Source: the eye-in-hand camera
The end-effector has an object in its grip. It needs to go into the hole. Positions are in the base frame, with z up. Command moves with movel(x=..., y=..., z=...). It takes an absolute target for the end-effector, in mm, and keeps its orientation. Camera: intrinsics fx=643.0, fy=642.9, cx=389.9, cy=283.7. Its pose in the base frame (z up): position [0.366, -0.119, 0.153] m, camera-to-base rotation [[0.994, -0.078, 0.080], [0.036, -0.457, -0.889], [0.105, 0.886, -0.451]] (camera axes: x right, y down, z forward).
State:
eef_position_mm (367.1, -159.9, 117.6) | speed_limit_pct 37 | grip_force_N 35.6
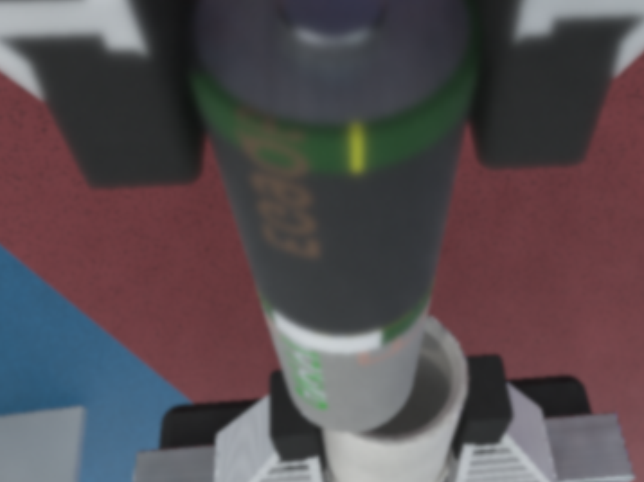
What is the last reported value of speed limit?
37%

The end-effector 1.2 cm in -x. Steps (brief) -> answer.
Now at (367.1, -159.9, 117.6)
Move by (-12.0, 0.0, 0.0)
x: 367.1 - 12.0 = 355.1
y: -159.9 + 0.0 = -159.9
z: 117.6 + 0.0 = 117.6
Answer: movel(x=355.1, y=-159.9, z=117.6)

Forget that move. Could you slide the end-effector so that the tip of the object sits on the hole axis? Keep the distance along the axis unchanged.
movel(x=374.0, y=-159.9, z=117.1)
